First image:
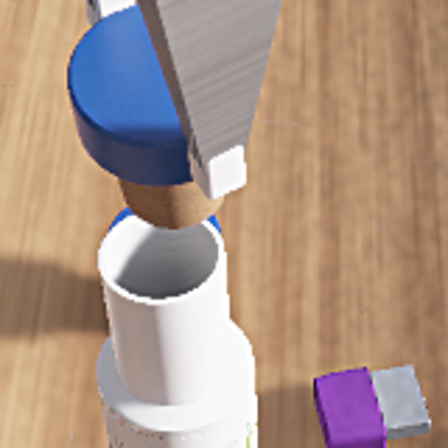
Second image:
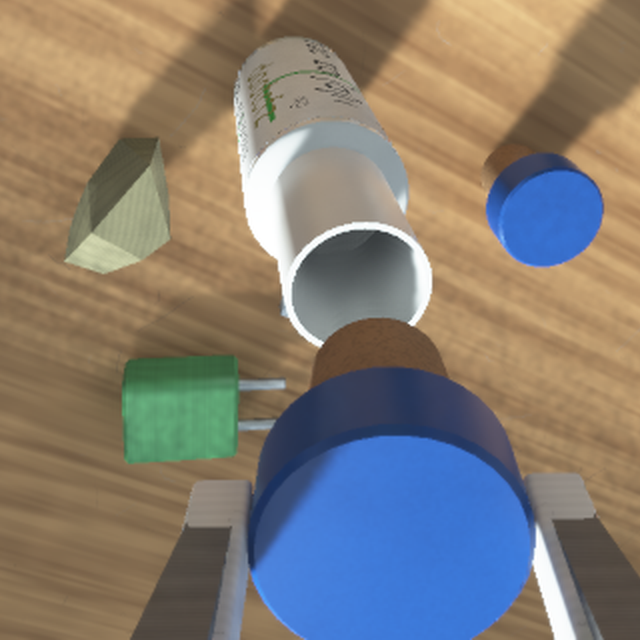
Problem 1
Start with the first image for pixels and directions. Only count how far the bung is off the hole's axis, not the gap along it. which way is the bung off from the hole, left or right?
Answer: right

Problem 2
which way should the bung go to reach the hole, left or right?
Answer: left

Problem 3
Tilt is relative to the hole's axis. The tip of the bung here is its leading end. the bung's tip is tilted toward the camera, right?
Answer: no

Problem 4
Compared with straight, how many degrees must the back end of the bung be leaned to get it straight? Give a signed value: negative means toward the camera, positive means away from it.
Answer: +10°

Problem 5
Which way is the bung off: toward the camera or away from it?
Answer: Away from the camera, 1.5 mm.

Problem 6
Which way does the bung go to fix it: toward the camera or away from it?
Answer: Toward the camera, 1.5 mm.
